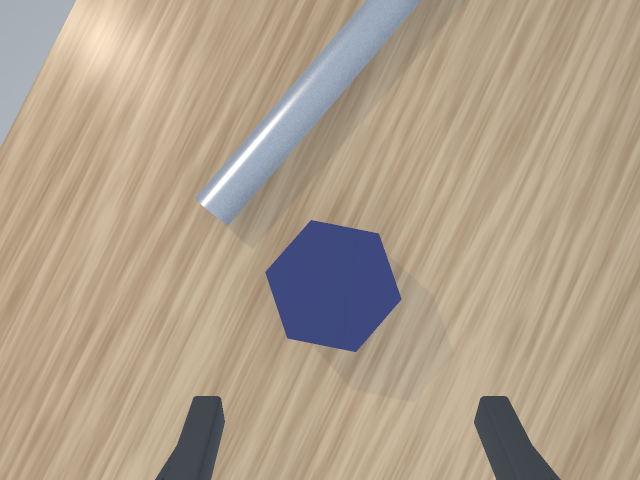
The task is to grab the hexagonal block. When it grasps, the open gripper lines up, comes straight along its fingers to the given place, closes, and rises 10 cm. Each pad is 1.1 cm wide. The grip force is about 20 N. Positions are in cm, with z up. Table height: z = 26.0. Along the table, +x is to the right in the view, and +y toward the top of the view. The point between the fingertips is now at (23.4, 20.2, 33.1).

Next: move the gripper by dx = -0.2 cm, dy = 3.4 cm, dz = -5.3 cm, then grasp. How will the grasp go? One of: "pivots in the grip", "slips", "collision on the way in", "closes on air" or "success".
success
